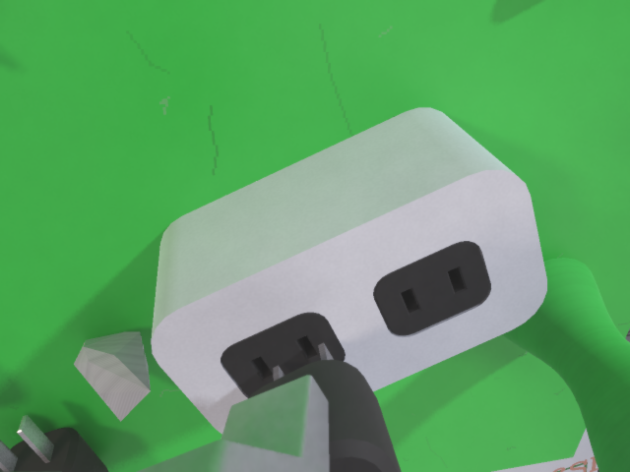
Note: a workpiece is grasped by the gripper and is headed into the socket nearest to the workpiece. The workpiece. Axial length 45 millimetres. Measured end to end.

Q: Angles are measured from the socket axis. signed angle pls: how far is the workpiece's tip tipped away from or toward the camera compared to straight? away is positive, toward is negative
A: +12°
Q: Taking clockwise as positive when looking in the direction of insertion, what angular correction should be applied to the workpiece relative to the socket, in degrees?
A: 3°
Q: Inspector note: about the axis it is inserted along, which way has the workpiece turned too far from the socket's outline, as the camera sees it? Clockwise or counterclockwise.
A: counterclockwise
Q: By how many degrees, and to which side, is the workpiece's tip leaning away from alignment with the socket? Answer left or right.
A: 3 degrees, right
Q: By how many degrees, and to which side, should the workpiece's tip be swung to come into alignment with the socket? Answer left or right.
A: 3 degrees, left
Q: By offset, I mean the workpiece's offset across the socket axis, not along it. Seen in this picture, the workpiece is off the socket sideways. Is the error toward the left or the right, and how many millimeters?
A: Toward the right, 4 mm
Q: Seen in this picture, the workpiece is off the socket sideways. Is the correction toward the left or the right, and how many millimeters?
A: Toward the left, 4 mm
